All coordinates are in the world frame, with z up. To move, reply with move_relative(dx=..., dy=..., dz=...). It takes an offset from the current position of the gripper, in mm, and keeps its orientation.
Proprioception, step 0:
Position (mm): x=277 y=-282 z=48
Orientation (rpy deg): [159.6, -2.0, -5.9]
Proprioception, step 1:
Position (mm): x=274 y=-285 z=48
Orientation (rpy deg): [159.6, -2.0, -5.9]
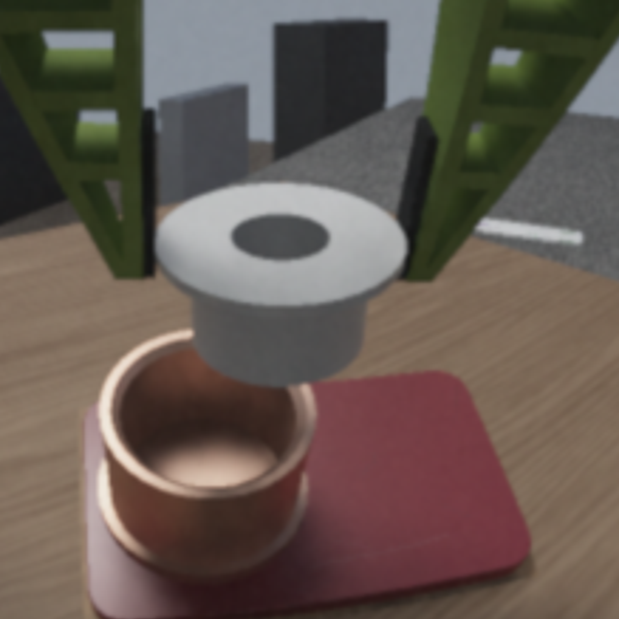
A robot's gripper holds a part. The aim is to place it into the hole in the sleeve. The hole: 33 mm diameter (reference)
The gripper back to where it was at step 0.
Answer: move_relative(dx=3, dy=3, dz=0)
